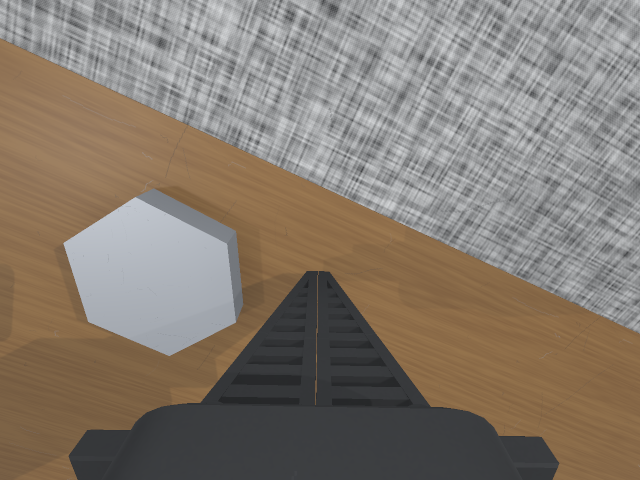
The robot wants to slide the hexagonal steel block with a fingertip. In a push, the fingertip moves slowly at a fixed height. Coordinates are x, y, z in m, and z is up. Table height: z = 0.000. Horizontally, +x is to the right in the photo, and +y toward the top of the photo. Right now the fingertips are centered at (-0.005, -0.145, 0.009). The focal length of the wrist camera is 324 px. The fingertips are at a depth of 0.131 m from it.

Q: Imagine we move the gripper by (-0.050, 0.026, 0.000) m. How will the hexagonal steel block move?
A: It slides, and turns counterclockwise by about 25° (seen from above).
